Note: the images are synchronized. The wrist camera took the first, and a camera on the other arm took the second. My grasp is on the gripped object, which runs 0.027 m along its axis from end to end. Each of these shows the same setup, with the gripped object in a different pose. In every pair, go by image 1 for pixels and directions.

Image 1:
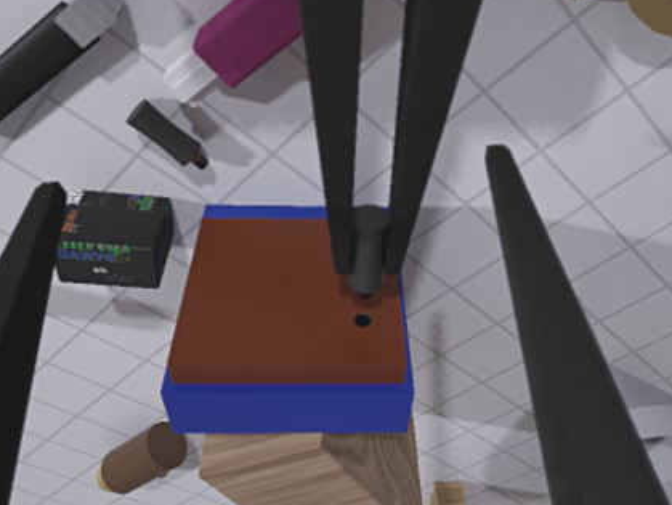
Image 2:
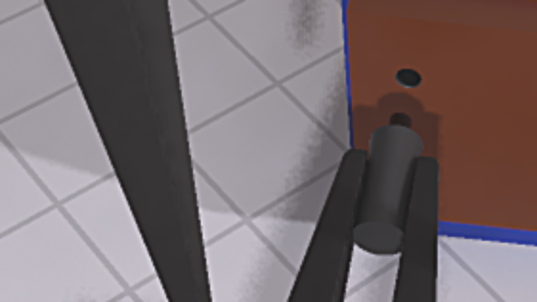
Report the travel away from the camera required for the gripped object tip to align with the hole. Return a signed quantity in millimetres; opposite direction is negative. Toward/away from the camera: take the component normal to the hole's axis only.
0
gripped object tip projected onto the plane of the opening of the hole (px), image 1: (362, 320)

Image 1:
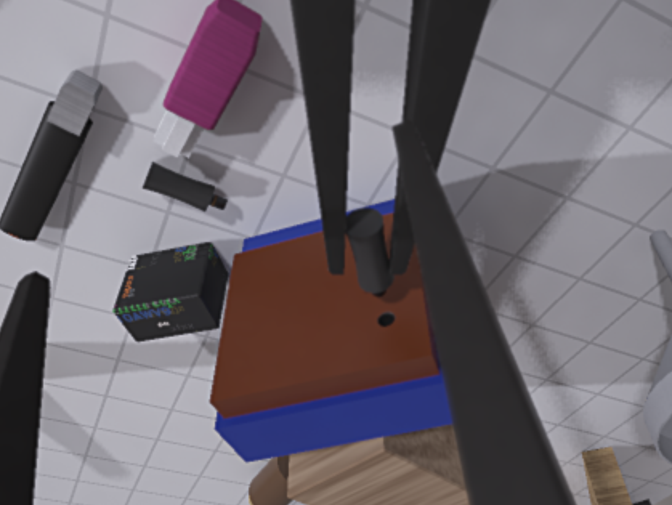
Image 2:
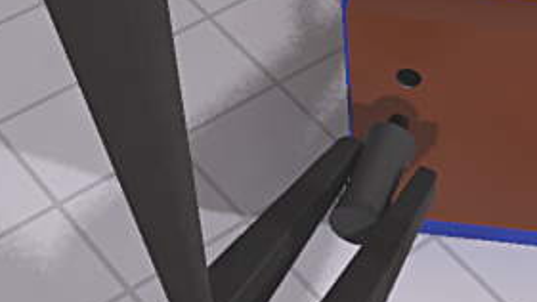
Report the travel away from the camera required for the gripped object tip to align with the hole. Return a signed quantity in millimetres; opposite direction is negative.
-3
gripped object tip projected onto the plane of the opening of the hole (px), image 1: (387, 310)

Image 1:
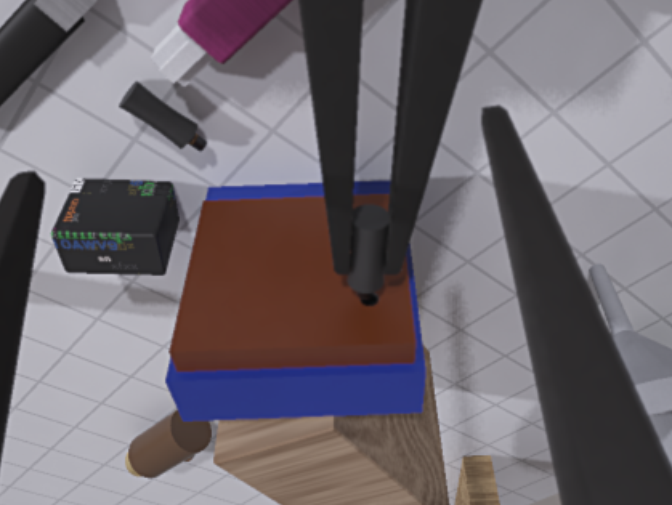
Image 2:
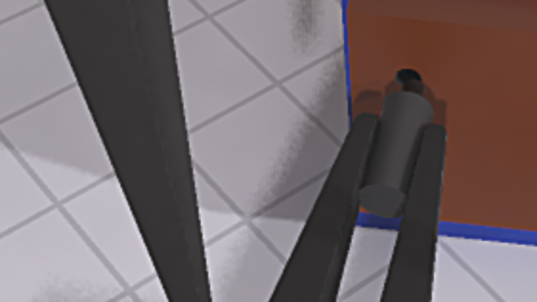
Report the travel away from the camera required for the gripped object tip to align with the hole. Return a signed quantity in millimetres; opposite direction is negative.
0
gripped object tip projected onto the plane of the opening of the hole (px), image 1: (364, 298)

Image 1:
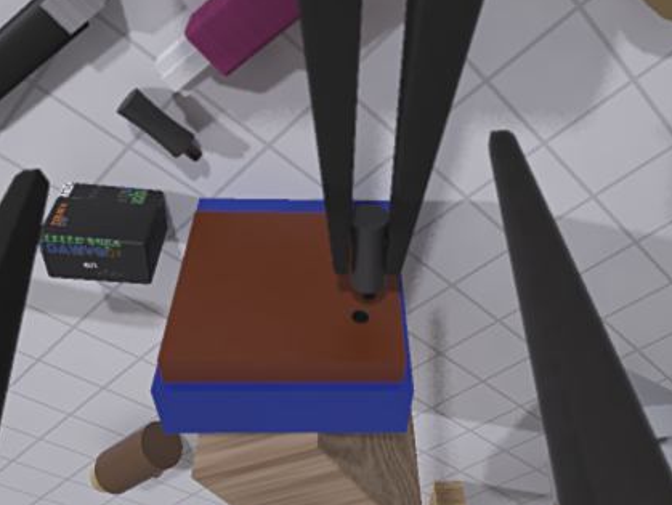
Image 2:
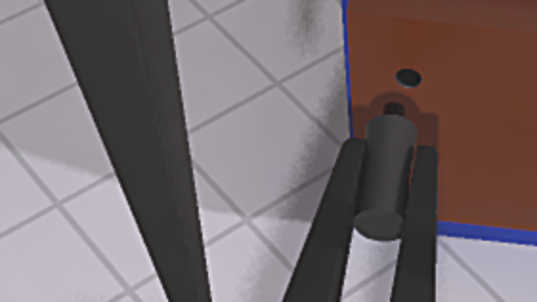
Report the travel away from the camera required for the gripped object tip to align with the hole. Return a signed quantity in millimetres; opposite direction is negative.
-3
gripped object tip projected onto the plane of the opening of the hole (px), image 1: (367, 308)

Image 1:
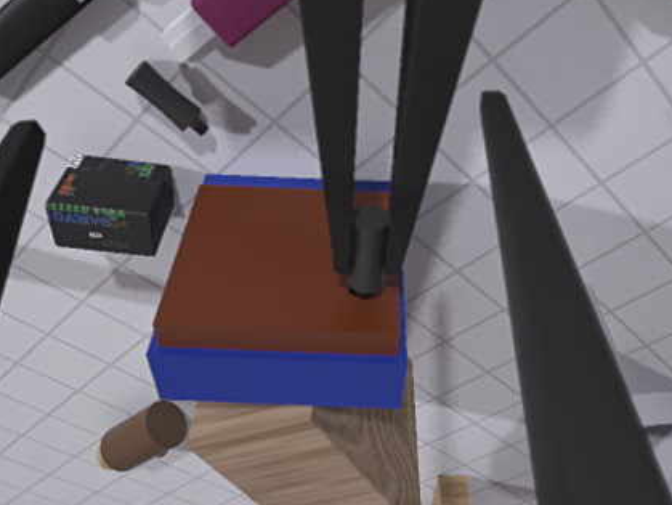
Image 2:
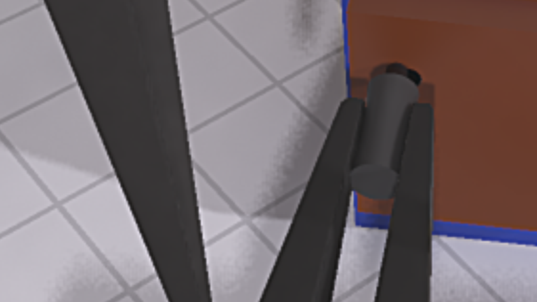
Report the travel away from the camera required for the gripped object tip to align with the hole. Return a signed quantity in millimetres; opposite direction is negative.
2
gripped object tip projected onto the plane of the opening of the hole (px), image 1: (364, 294)

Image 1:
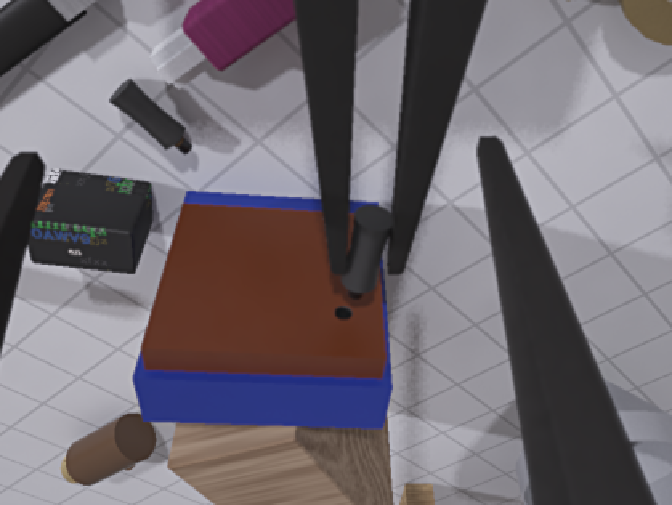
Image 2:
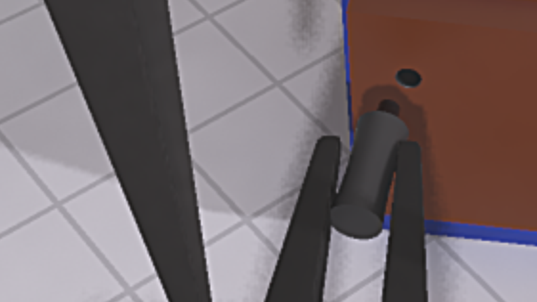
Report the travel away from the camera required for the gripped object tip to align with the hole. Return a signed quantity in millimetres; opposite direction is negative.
0
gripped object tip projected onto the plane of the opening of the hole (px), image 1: (352, 313)
